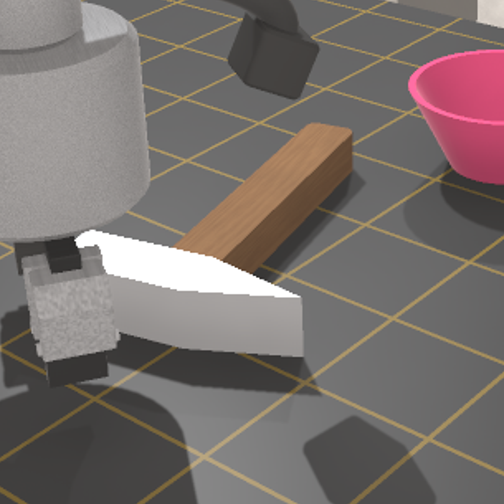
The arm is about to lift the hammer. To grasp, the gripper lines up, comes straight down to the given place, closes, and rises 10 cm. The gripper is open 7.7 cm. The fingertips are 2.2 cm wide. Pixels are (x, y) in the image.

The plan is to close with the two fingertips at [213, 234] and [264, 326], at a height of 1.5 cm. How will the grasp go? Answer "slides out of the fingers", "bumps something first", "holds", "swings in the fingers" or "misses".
bumps something first
